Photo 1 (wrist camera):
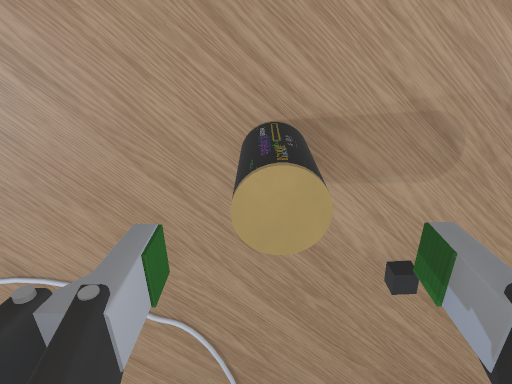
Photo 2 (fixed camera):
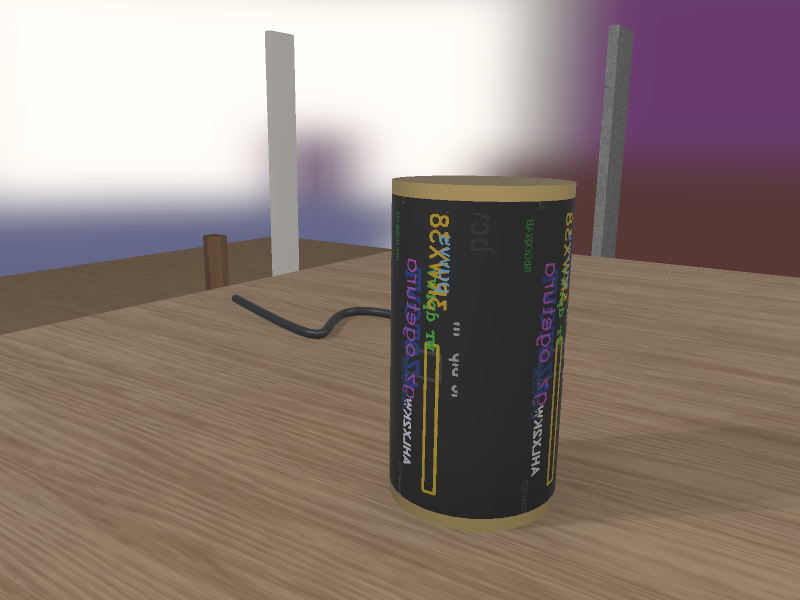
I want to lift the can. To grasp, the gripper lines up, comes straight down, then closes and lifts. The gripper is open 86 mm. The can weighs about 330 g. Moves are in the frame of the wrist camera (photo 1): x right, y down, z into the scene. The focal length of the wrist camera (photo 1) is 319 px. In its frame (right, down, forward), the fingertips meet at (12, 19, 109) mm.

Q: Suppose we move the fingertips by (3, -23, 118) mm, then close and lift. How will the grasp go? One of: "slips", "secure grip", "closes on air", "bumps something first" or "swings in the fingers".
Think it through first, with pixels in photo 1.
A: Open fingertips: (217, 186) and (337, 185)
Their height above the table: 95 mm
Way in: clear.
The fingers overlap it by 27 mm from their tips.
Width at the pads: 65 mm
Once gripped, the pads press on it head-on.
Weight: about 330 g
Center of mass: (276, 177), 7 mm horizontally from the middle of where it's gripped
The pads can hold that.
Answer: secure grip

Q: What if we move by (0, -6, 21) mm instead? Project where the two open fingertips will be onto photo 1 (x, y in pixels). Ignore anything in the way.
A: (181, 224) and (391, 223)

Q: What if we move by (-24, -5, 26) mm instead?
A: (126, 226) and (329, 224)
